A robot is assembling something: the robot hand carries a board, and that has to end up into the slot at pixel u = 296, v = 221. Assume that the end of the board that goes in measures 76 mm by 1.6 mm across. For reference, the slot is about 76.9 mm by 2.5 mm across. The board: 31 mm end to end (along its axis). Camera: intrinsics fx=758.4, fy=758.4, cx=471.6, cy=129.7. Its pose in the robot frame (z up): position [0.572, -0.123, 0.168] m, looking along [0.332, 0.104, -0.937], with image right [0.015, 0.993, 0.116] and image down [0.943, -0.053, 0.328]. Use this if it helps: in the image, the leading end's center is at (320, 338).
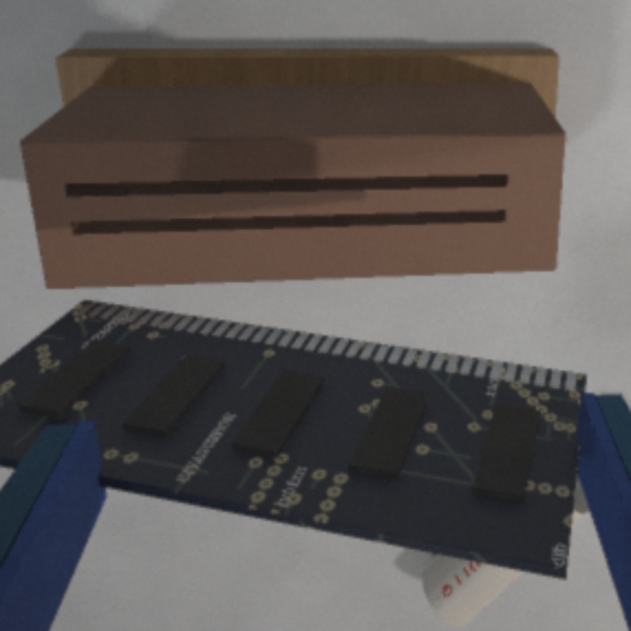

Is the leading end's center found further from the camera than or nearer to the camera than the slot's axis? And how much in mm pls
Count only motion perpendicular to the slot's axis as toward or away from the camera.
Further, 1.7 mm

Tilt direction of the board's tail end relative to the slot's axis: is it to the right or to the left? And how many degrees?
Left, 18.0 degrees

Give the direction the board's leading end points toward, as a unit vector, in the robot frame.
[0.01, 0.32, -0.95]

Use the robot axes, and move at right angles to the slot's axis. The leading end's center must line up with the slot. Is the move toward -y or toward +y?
-y

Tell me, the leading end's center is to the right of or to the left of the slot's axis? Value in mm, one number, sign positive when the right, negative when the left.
6.9

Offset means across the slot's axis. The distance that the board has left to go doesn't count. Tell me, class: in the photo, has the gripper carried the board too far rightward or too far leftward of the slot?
It has carried it too far rightward.

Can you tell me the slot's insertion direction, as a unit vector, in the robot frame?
[0.00, 0.00, -1.00]

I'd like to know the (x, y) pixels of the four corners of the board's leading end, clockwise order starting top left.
(94, 300), (575, 371), (574, 381), (95, 309)

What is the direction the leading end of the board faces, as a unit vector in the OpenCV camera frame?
[0.20, -0.32, 0.93]

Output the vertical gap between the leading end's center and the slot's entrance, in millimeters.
32.0 mm

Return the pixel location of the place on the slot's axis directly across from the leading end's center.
(273, 322)

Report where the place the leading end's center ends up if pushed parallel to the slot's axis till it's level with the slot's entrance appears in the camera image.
(332, 235)

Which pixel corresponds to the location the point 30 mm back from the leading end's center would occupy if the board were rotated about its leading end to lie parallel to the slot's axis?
(299, 503)
